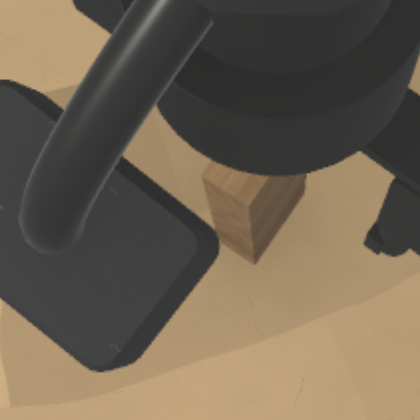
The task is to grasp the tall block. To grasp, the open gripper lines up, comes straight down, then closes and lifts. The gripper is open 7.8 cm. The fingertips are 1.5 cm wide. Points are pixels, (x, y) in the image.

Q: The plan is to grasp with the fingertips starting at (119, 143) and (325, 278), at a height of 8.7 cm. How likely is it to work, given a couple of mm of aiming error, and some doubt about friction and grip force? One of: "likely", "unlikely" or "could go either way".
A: likely
